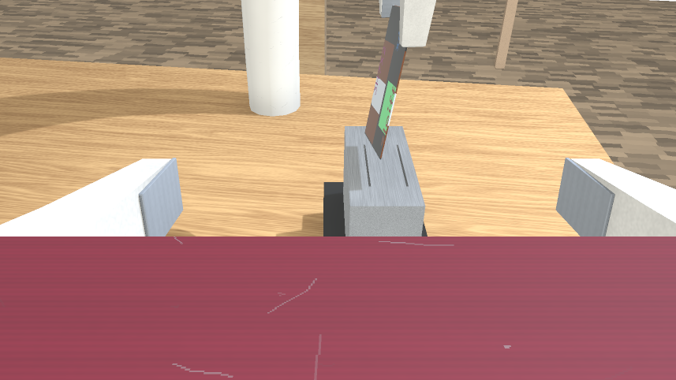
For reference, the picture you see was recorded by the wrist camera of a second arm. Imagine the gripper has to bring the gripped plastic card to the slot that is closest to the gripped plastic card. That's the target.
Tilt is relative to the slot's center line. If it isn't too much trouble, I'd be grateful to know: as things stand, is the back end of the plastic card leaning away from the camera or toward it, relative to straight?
Away

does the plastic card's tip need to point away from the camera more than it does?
yes

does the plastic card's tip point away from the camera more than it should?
no

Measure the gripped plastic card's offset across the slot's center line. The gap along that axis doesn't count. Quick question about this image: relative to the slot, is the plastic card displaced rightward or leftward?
It's displaced rightward.

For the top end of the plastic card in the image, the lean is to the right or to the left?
right

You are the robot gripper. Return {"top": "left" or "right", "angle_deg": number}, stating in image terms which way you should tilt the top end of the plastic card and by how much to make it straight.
{"top": "left", "angle_deg": 9}

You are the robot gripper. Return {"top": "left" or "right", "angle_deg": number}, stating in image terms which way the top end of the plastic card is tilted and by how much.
{"top": "right", "angle_deg": 9}
